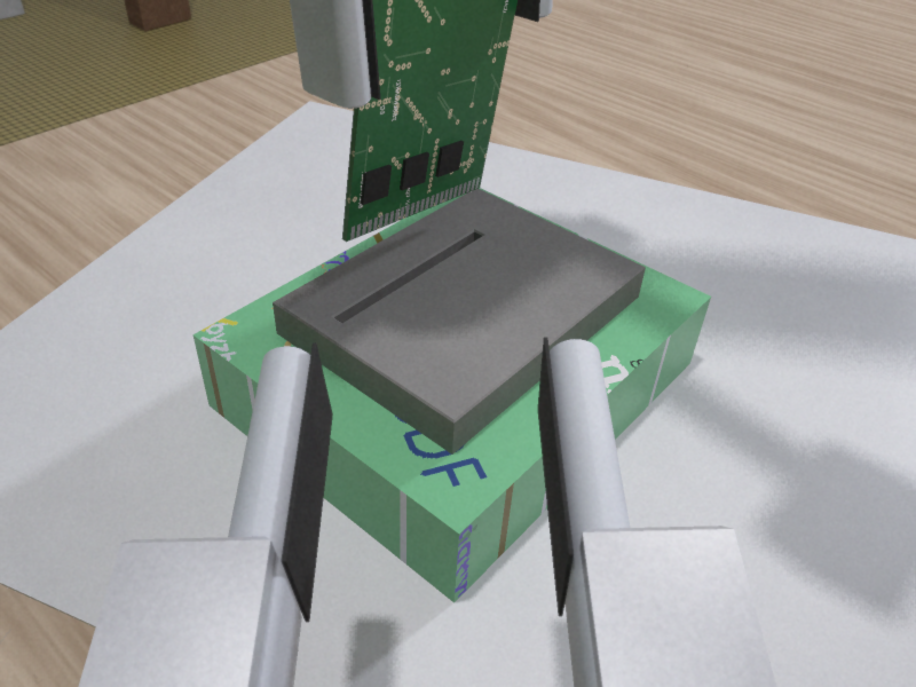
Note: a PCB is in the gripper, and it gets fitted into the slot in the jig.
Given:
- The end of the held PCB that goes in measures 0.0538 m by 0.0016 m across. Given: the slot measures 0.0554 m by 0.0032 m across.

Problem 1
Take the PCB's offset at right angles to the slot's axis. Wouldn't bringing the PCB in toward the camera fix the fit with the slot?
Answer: Yes

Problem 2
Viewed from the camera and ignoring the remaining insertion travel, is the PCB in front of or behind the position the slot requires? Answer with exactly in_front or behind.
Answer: behind

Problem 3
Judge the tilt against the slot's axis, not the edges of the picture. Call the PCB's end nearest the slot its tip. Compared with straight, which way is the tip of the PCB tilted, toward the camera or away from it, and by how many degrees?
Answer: Toward the camera, 3°

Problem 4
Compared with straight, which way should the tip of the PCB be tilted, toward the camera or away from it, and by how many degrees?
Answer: Away from the camera, 3°

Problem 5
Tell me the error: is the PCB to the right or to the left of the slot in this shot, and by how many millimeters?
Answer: To the right, 0.6 millimeters

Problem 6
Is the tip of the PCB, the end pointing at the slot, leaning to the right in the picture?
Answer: No
